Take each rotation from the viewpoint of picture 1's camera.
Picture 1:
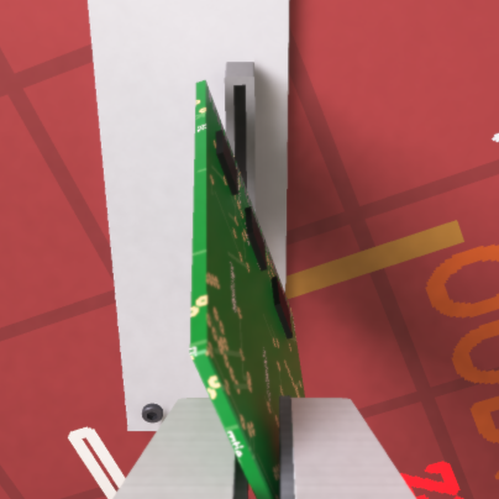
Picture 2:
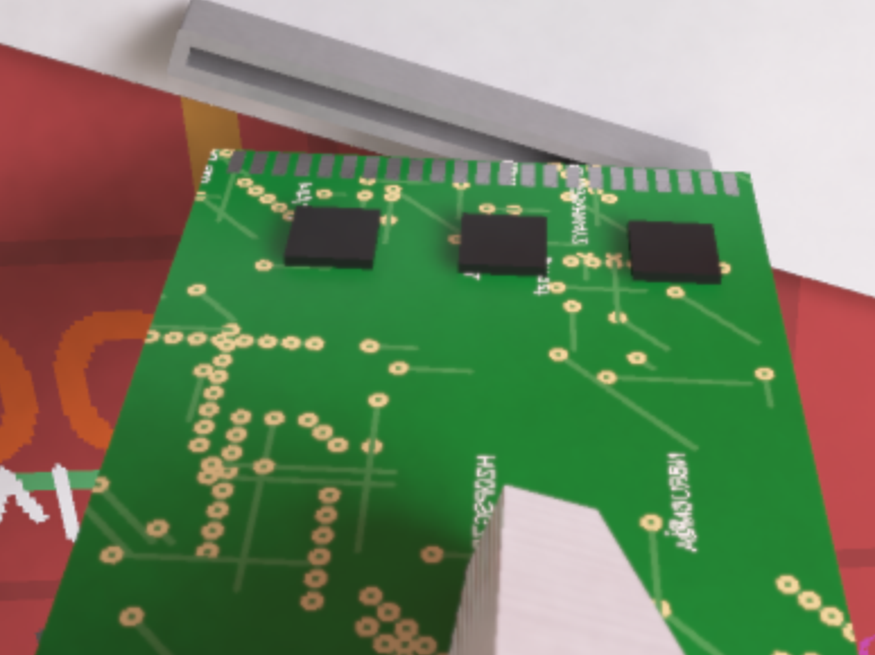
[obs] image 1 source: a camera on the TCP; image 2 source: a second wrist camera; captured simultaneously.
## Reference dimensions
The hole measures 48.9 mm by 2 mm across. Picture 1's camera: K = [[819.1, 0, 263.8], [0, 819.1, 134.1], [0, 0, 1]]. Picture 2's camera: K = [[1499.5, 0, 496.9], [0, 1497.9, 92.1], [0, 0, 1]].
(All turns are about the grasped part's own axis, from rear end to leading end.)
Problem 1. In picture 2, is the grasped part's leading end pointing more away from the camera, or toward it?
Away

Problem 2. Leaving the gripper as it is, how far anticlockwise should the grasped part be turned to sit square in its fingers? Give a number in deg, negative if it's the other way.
-17.1

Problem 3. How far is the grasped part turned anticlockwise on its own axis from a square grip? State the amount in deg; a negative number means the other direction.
+17.1
